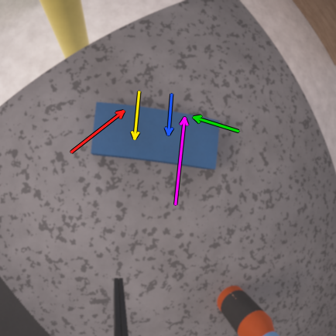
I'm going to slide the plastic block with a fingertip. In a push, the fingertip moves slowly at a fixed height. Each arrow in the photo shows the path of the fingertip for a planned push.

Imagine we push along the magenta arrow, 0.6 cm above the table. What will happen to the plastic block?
It slides, and turns counterclockwise by about 40° (seen from above).
